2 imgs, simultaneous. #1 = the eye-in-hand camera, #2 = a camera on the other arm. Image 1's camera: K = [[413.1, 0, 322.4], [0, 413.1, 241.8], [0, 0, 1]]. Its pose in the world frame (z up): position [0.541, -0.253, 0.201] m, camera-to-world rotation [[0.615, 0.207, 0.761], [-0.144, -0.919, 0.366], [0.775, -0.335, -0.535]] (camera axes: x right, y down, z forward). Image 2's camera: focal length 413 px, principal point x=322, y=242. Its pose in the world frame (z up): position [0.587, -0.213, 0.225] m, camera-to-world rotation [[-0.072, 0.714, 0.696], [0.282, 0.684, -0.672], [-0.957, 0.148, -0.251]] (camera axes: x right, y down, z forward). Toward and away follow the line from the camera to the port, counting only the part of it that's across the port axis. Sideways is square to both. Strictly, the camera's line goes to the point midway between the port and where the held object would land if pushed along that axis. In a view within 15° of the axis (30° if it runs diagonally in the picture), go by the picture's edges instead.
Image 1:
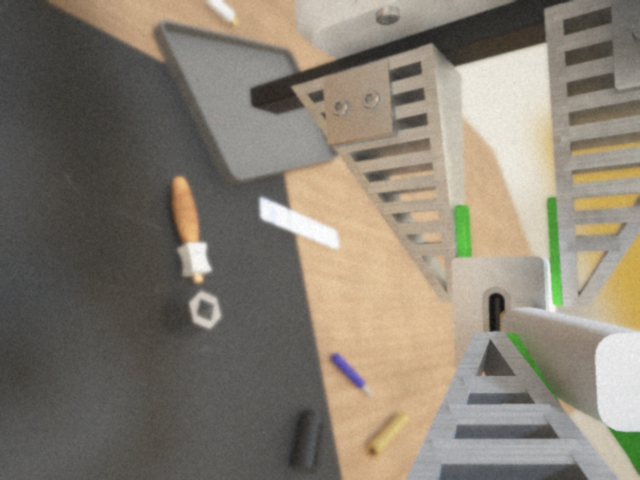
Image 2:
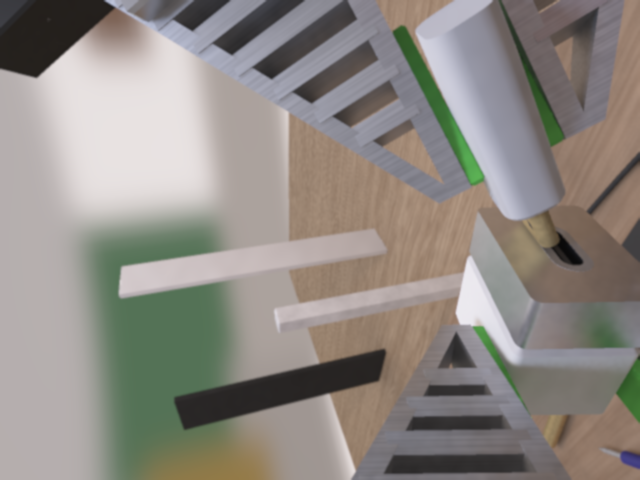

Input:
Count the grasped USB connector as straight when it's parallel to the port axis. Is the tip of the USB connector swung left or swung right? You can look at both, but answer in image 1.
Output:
It's swung left.

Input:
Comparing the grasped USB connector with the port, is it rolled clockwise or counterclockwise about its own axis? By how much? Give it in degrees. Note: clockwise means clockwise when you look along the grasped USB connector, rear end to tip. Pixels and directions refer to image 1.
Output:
0°

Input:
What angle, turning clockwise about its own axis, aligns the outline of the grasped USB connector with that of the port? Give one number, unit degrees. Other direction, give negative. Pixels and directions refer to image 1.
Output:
0

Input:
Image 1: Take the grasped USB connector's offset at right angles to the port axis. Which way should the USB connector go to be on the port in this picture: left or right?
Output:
left

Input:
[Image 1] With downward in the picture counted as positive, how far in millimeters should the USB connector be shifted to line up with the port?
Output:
-3 mm

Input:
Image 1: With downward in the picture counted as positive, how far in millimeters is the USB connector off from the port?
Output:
+3 mm
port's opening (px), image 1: x=497, y=315
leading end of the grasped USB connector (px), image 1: x=506, y=332
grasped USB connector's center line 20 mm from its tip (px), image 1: x=566, y=356
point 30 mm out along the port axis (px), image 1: x=454, y=340
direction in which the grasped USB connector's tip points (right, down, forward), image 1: [0.03, 0.06, 1.00]
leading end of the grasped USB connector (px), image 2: x=540, y=230
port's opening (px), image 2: x=560, y=246
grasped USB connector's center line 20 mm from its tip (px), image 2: x=492, y=113
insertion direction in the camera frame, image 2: [0.03, 0.82, 0.57]
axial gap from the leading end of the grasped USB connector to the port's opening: 1 mm
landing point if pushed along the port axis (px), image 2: x=539, y=234
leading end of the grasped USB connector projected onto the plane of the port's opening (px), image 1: x=507, y=332
